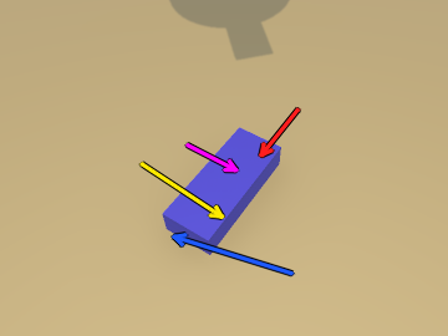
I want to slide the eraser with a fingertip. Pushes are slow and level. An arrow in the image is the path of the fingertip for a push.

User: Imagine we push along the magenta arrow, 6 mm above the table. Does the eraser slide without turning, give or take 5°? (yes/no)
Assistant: no
